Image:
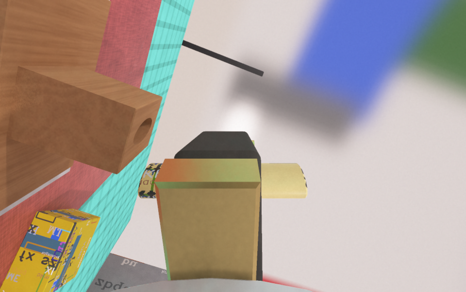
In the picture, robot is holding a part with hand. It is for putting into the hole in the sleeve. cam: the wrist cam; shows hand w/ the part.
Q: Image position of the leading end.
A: (145,179)

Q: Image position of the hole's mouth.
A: (143,130)

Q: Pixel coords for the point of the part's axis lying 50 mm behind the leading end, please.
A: (265,179)

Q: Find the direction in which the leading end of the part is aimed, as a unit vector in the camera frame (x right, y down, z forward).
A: [-1.00, 0.00, 0.00]

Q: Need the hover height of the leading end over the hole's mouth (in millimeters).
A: 6.4 mm

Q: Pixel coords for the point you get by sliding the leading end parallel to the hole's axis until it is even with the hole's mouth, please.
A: (130,174)

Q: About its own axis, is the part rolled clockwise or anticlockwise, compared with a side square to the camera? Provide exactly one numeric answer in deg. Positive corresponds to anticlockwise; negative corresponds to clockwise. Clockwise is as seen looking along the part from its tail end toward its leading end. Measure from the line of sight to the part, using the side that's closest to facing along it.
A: 32

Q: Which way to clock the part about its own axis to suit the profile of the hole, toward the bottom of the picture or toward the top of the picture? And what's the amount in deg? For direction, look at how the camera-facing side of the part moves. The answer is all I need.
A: Up, 10°

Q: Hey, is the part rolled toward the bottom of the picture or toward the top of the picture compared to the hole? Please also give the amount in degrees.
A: Down, 10°

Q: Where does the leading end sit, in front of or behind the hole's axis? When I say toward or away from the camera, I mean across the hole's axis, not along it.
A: Behind

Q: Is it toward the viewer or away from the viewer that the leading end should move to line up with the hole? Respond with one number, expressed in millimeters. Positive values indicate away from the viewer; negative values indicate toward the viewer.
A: -8.5

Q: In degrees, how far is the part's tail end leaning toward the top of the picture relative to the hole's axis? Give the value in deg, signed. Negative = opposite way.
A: 19

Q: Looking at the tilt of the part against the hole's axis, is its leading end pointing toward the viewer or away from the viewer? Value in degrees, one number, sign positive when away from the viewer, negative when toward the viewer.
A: 9

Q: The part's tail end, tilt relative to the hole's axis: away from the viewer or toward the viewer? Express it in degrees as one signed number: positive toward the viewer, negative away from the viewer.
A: 9
